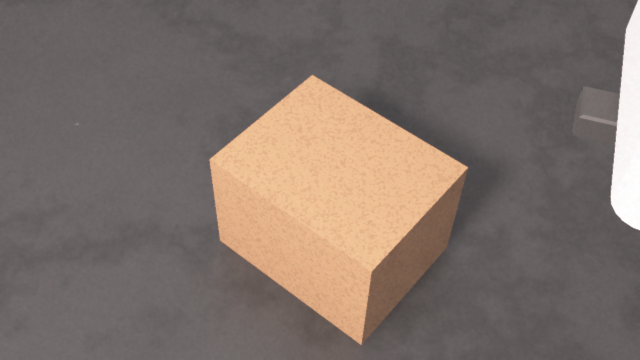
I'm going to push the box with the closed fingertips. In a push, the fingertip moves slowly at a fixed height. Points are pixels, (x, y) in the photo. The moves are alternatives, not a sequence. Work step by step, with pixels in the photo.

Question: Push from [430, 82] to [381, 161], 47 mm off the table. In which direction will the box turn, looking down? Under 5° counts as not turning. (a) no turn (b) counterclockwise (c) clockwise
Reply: Center of mass: [336, 206]
Looking along the push, its line passes 12 mm left of the center of mass.
Pushing on the left turns it clockwise.
Answer: c

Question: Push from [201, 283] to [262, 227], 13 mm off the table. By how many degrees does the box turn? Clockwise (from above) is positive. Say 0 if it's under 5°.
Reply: Center of mass: [336, 206]
Looking along the push, its line passes 24 mm left of the center of mass.
Pushing on the left turns it clockwise.
Answer: 19
